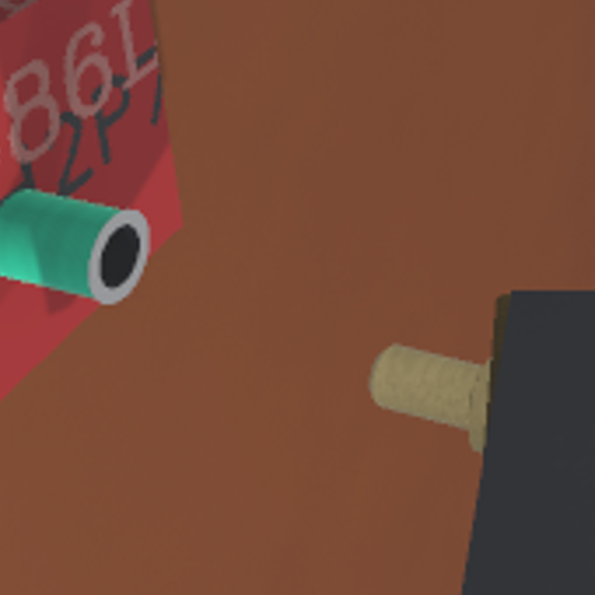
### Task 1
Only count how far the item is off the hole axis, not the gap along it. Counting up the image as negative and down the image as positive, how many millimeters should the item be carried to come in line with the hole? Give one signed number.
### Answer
-4.8 mm
